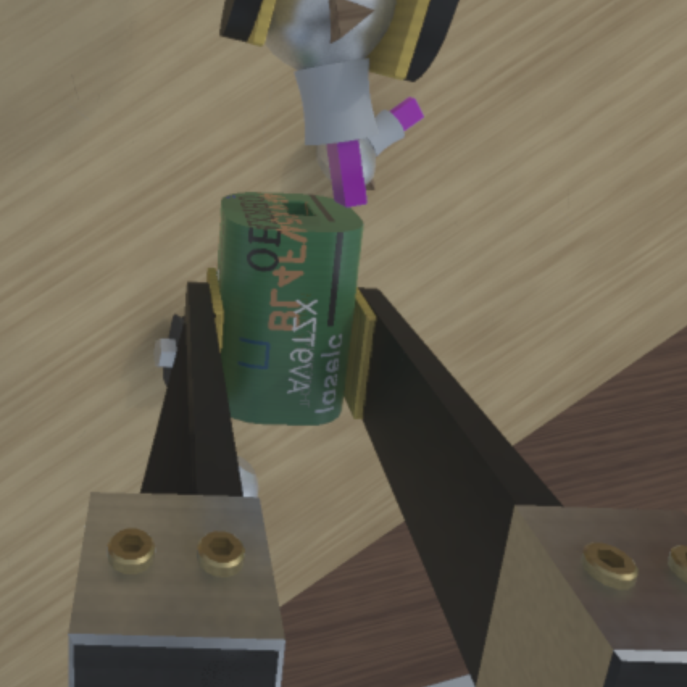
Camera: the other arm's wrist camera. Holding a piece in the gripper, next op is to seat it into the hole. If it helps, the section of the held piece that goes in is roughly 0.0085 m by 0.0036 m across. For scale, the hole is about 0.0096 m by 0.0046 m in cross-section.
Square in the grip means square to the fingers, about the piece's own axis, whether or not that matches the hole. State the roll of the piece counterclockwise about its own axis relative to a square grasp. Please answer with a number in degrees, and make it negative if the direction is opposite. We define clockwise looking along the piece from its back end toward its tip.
-3
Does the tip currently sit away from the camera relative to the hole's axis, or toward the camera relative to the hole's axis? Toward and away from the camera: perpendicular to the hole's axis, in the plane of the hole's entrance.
Toward
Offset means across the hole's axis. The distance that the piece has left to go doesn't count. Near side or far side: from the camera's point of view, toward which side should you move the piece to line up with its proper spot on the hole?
Far side
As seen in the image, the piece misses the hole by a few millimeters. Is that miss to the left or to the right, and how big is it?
To the right, 9.0 mm
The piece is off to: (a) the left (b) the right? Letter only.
b
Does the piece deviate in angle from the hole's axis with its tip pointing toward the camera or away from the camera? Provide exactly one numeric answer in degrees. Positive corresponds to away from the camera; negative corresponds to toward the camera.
-6
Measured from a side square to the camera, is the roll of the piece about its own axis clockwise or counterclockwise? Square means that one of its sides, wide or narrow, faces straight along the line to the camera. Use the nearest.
Counterclockwise
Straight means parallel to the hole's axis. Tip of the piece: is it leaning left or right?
Right.
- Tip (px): [350, 202]
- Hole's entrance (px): [297, 207]
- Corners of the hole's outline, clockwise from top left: [281, 200], [305, 201], [315, 215], [290, 214]
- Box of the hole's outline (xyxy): [281, 200, 315, 215]
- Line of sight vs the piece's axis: 81°
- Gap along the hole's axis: 4.5 mm
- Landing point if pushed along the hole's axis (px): [347, 227]
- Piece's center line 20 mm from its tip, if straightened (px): [363, 84]
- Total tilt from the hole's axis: 15°
